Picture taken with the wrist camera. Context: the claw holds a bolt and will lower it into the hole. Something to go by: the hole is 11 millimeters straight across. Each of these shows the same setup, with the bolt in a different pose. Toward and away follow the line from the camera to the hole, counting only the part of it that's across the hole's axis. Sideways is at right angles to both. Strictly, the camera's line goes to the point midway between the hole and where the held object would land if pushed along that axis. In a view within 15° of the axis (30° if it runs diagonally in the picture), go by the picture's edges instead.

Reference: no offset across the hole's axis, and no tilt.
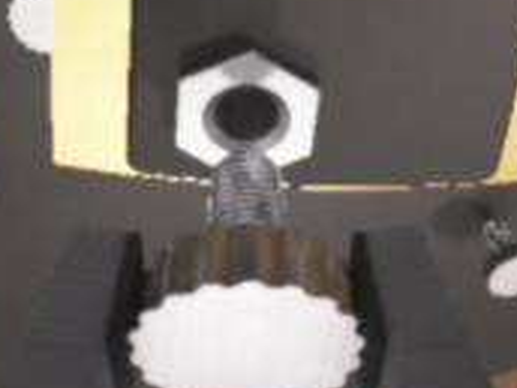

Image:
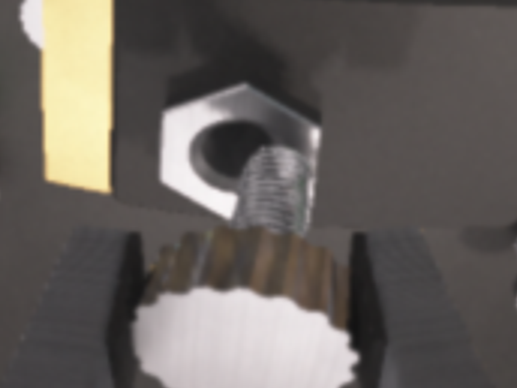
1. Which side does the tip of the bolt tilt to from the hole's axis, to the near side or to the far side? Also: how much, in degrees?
near side, 2°

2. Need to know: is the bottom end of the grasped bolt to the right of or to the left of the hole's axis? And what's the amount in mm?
right, 6 mm

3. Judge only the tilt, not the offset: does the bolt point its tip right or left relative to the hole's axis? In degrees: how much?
right, 5°

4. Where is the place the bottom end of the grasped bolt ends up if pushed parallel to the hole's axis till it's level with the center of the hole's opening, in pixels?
(280, 164)

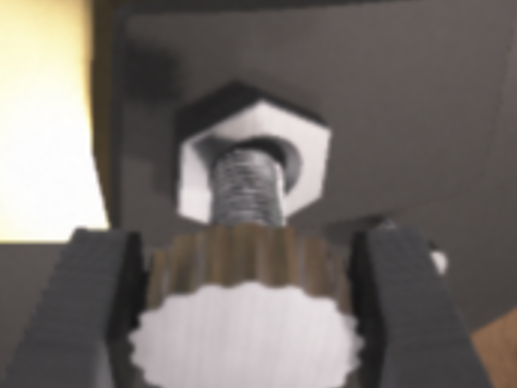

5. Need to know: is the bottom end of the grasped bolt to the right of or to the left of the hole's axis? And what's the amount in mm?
left, 1 mm

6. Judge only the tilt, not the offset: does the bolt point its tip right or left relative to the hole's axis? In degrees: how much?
right, 16°

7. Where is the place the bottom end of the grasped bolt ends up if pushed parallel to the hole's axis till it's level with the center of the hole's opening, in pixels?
(243, 169)

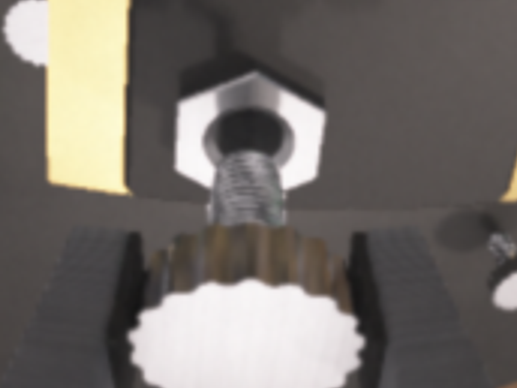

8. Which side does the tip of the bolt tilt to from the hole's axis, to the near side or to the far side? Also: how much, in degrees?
0°

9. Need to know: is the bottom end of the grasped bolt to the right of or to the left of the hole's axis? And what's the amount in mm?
0 mm

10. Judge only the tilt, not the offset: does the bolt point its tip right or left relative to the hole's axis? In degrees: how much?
0°

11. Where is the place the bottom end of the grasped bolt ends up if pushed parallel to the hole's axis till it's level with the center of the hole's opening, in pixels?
(247, 142)

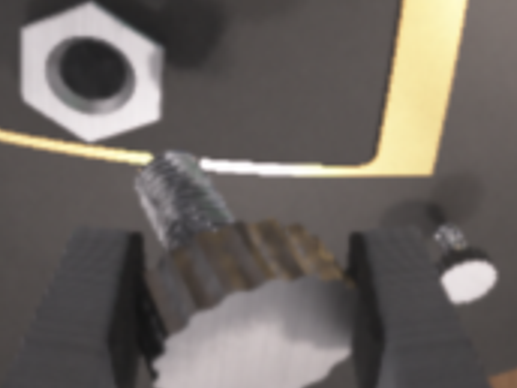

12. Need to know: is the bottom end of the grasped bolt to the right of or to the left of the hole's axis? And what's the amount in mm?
right, 15 mm

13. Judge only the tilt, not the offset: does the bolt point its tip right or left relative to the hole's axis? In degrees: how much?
left, 21°

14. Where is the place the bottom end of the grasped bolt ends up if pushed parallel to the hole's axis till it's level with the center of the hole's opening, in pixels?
(177, 128)

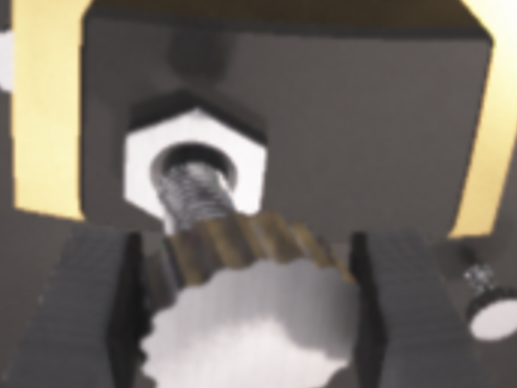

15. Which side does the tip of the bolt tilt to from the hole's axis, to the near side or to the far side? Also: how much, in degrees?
far side, 6°

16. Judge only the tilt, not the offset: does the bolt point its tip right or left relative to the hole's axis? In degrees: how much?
left, 15°

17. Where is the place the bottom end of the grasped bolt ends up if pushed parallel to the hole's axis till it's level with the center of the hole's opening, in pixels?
(195, 146)

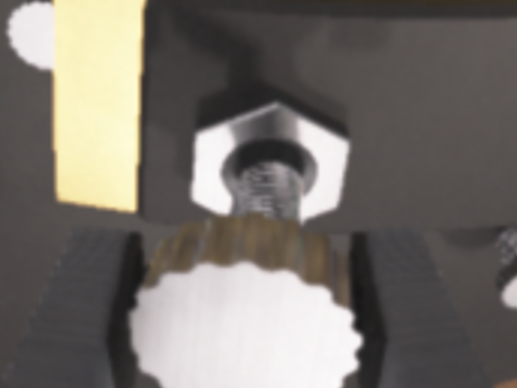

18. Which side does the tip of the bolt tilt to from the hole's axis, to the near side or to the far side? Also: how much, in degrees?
far side, 8°

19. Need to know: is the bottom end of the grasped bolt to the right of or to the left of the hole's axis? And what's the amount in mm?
0 mm

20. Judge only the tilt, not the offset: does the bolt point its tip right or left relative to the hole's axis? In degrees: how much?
right, 6°

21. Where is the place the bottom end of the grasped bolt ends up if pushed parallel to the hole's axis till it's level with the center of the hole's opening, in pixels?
(269, 174)
